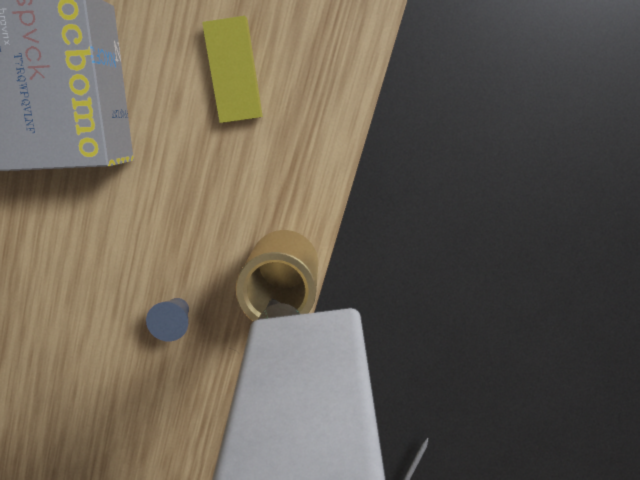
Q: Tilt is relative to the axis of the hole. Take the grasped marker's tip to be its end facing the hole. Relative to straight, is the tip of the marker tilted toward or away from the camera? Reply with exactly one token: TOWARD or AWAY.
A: AWAY
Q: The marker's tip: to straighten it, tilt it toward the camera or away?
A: Toward, by 8°.
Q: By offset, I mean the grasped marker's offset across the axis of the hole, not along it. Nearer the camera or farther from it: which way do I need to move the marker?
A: Nearer the camera.
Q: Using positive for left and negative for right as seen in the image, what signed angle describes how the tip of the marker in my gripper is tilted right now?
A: 9°
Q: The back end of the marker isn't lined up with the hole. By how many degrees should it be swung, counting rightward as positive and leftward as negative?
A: -9°
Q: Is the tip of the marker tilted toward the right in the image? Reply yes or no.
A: no
